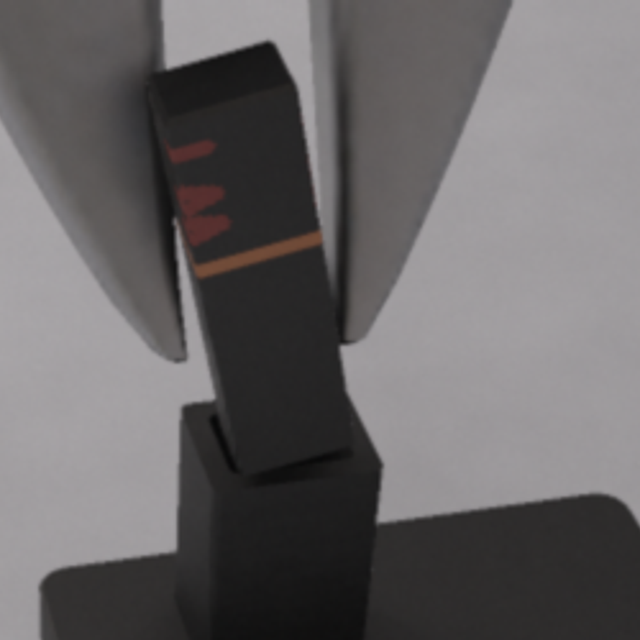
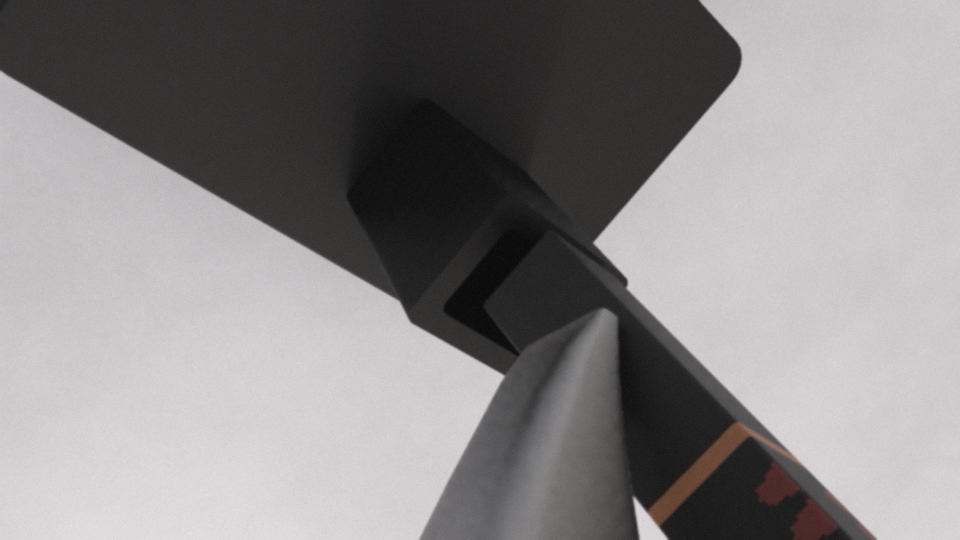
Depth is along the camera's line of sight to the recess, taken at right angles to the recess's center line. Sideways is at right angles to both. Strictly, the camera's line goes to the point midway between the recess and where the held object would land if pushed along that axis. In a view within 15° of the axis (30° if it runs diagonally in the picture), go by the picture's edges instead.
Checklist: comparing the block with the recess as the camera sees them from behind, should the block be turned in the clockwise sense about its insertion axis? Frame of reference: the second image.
No
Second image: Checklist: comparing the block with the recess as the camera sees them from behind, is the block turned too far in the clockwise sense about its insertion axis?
Yes
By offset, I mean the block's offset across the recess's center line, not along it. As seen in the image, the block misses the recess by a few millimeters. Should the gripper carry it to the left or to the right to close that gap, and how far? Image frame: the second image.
To the left, 4 mm
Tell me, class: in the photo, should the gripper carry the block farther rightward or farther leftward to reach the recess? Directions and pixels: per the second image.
It should carry it farther leftward.
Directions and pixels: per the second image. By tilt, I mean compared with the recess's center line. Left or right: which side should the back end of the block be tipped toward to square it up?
Left
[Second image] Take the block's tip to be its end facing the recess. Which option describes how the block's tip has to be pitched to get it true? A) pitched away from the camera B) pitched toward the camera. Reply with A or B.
A
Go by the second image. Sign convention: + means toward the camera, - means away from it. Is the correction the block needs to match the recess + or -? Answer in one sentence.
The correction is -.
